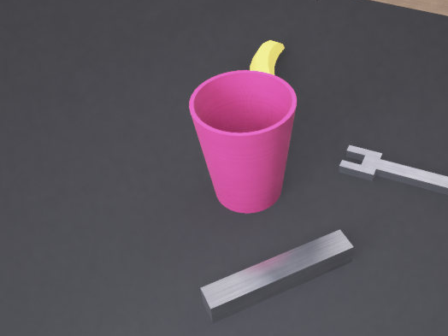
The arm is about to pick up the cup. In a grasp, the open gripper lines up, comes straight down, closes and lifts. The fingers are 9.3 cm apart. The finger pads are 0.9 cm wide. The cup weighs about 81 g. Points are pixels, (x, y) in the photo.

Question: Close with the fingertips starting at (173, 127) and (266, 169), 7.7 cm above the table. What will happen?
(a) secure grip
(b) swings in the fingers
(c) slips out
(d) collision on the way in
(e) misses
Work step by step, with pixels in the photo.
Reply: Way in: clear.
The fingers overlap it by 2.4 cm from their tips.
They meet a corner or a slope.
That's too steep for friction to hold.
Answer: c
